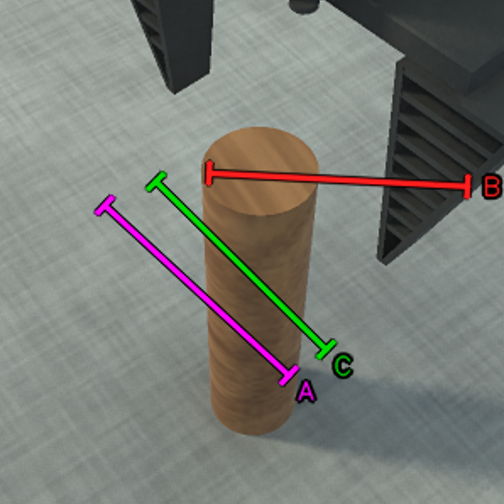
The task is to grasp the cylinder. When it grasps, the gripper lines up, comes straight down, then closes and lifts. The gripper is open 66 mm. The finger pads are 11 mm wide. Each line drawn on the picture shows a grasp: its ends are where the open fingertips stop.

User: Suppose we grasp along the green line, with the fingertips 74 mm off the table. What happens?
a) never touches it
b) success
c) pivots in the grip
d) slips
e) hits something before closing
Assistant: b
